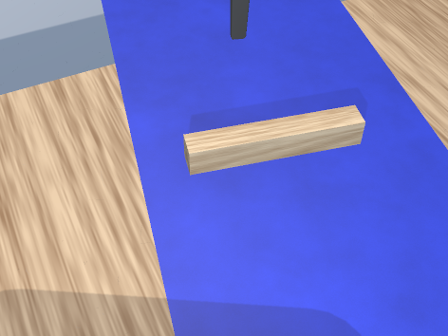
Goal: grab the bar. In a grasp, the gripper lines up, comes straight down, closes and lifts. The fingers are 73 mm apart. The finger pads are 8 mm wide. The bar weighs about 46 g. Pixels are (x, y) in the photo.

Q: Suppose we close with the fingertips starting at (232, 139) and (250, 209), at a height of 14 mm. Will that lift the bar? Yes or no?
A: No
